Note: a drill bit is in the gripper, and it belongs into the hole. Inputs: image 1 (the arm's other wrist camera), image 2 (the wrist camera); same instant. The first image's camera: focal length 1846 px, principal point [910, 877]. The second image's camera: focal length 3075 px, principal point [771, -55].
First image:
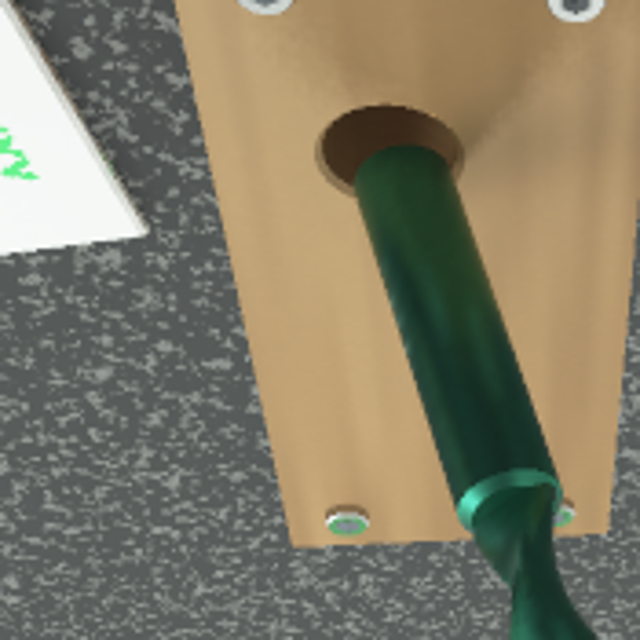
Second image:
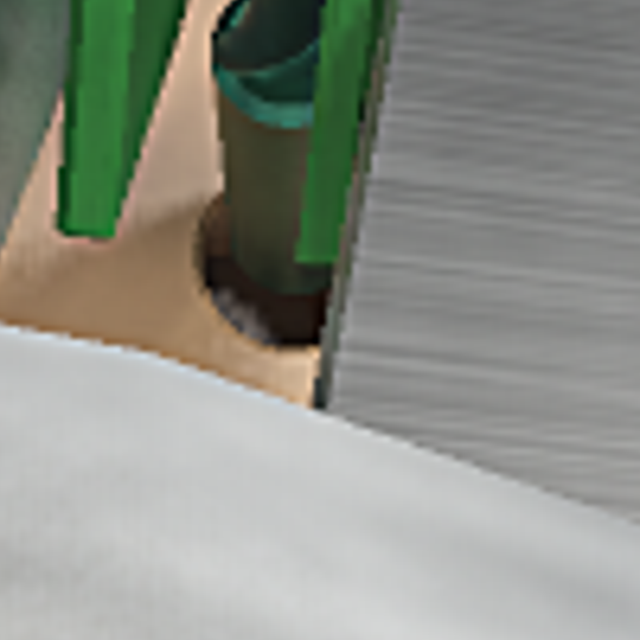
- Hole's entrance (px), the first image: [390, 157]
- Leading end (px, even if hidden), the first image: [401, 176]
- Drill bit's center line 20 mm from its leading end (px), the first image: [472, 389]
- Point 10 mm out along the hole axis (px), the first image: [401, 274]
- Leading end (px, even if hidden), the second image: [297, 233]
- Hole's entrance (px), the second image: [291, 259]
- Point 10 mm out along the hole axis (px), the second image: [330, 209]
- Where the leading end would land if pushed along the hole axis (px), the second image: [294, 236]
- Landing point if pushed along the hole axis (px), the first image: [400, 168]
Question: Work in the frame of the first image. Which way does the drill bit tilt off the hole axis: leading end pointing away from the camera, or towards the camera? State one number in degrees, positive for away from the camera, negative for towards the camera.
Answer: 6.5
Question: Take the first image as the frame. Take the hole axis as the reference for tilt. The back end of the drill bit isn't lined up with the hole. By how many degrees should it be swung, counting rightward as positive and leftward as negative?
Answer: -9.7°
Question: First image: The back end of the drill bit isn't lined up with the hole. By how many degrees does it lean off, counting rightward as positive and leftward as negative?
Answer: +9.7°
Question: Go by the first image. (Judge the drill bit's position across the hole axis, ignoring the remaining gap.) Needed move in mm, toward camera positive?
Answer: 1.1 mm
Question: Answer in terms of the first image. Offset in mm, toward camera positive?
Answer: -1.1 mm
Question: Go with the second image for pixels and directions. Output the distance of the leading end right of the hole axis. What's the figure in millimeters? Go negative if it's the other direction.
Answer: 0.1
